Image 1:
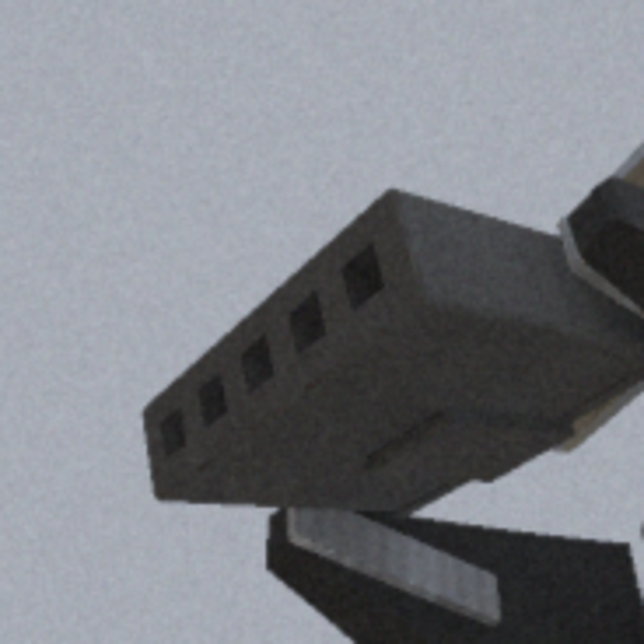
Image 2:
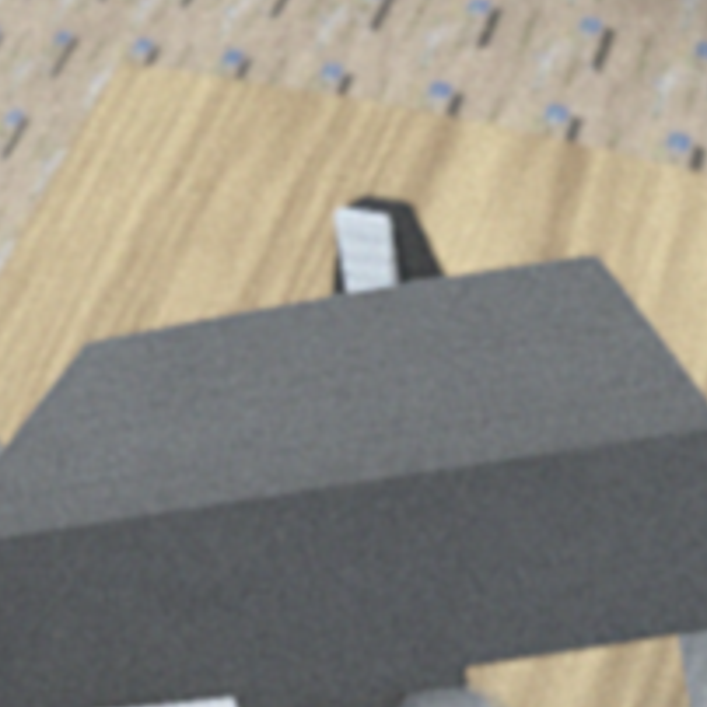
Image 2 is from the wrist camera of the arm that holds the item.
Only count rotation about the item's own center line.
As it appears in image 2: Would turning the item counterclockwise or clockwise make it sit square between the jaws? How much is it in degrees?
Clockwise, 12°
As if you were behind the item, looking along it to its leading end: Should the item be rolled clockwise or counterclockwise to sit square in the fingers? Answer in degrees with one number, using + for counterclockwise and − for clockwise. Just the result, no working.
-12
